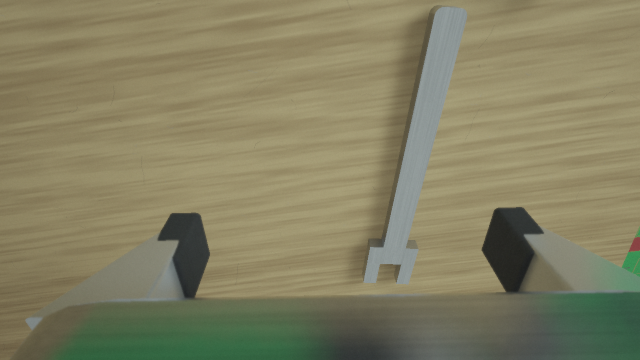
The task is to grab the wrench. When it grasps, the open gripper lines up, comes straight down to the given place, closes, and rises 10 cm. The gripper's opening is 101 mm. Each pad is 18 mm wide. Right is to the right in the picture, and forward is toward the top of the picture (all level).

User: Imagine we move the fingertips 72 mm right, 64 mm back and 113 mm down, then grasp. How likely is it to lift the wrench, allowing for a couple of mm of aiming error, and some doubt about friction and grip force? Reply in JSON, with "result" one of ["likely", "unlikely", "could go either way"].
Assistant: {"result": "likely"}

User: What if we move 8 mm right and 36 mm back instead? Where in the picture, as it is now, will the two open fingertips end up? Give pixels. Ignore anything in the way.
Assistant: [241, 301] and [484, 296]

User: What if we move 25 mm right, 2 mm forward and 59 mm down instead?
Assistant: [286, 154] and [486, 151]

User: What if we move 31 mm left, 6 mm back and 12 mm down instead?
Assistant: [137, 227] and [393, 222]

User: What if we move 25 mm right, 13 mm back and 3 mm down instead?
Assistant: [278, 254] and [538, 249]
